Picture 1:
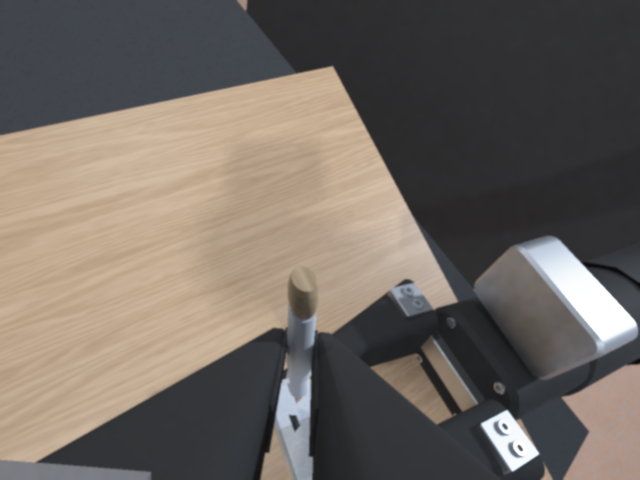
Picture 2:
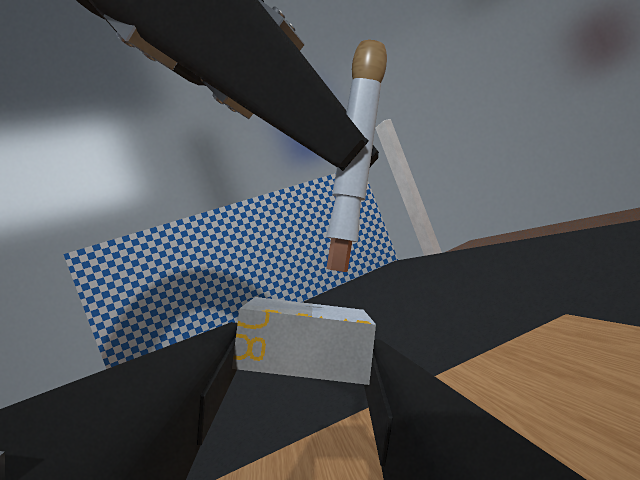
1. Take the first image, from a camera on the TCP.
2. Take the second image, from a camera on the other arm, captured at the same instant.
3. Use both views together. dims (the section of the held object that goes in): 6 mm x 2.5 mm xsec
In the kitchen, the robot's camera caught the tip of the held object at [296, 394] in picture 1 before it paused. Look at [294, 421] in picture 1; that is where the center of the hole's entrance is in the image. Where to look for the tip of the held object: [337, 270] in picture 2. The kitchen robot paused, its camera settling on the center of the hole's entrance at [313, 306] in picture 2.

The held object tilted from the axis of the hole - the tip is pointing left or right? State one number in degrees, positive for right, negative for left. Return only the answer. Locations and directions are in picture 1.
1

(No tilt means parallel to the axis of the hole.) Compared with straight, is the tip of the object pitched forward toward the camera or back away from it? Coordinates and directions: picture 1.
The tip is pitched forward toward the camera.

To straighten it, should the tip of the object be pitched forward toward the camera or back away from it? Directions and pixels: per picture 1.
The tip should be pitched back away from the camera.

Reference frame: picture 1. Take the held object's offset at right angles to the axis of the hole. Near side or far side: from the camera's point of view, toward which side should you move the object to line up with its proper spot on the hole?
Near side

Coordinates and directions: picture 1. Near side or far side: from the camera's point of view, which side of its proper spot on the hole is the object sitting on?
Far side

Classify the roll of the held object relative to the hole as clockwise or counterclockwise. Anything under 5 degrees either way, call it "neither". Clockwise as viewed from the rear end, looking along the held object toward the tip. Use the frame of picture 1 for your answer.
neither
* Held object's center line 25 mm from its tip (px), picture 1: [298, 361]
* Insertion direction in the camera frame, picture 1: [-0.09, 0.67, 0.73]
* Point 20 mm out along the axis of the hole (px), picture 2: [321, 236]
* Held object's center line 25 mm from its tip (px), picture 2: [350, 182]
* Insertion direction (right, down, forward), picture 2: [-0.12, 0.99, -0.04]
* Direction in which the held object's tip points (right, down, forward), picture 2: [-0.16, 0.99, -0.04]
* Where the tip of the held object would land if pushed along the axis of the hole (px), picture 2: [332, 310]
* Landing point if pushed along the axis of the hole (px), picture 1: [295, 404]

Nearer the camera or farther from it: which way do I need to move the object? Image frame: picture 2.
Farther from it.

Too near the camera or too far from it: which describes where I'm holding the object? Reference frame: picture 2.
Too near the camera.
